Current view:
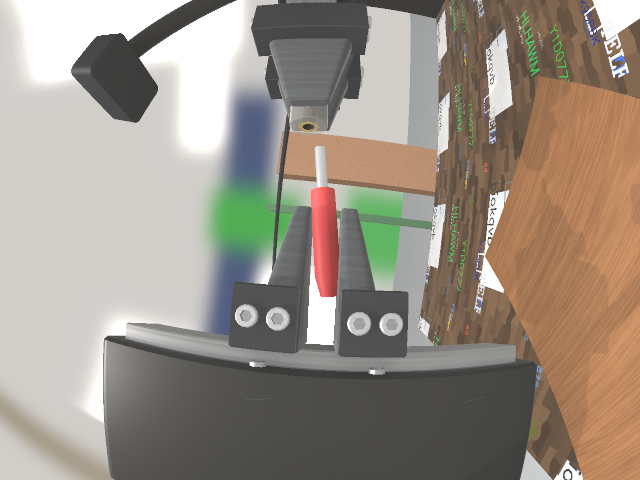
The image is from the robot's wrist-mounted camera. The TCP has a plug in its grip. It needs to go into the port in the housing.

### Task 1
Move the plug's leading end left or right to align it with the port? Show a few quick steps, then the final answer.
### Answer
Tip at [319, 146], port at [308, 126]
Gap along the axis ≈ 9.3 mm
Pushed straight in, it lands at [320, 126]
Its miss has a component of 11.8 px right
Scale that way ≈ 2.54 px/mm
Offset = 11.8 / 2.54 = 4.6 mm
Answer: left
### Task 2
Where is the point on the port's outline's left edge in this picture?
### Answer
[302, 126]
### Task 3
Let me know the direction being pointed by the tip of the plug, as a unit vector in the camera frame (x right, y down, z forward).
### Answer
[-0.06, -0.98, 0.19]
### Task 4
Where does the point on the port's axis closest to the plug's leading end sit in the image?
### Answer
[307, 147]
